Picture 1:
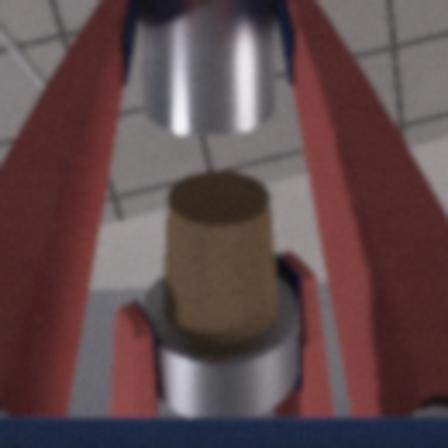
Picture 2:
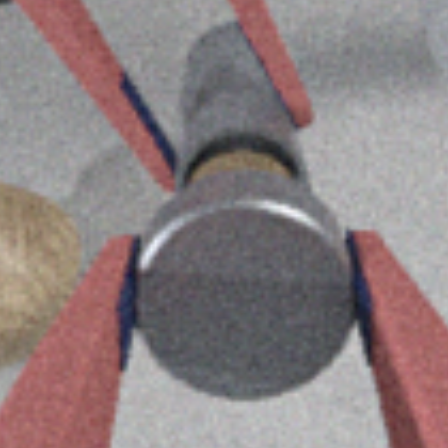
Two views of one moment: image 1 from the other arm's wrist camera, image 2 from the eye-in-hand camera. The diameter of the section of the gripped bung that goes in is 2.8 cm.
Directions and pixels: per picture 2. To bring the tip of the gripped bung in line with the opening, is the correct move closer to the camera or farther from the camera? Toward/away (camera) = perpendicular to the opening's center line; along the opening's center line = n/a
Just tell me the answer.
Farther

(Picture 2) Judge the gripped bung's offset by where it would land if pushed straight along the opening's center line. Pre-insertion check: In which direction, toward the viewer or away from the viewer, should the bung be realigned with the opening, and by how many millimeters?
Away from the viewer, 5 mm

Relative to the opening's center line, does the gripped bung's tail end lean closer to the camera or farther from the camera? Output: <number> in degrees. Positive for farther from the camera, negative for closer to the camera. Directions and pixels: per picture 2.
0.0

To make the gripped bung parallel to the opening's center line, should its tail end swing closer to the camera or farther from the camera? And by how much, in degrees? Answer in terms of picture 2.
0.0°

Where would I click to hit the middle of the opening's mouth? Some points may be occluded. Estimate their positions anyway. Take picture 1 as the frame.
[209, 104]

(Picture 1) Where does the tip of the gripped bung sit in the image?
[218, 196]

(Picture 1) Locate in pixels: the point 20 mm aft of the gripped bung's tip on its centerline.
[219, 271]

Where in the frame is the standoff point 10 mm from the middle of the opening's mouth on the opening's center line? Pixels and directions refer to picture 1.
[210, 142]

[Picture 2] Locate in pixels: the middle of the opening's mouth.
[242, 190]

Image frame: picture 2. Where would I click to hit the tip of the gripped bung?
[241, 206]

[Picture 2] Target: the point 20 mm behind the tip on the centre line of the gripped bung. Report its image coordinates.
[242, 245]

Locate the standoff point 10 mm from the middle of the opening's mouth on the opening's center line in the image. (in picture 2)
[243, 206]

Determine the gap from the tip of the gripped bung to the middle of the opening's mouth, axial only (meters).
0.022

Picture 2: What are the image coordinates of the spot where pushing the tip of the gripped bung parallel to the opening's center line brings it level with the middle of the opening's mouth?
[240, 171]

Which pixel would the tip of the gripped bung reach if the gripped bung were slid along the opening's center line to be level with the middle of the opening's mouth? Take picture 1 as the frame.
[217, 112]

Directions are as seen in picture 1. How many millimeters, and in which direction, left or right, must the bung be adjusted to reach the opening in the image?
2 mm, left

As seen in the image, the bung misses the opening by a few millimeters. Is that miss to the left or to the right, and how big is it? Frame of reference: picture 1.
To the right, 2 mm
